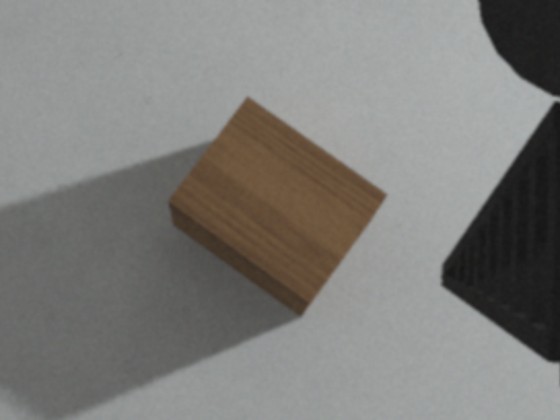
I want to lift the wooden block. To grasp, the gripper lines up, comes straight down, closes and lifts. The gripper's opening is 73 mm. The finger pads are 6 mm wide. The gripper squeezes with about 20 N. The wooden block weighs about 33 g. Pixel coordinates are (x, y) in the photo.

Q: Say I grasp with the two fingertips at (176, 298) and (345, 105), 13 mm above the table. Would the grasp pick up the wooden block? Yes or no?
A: Yes
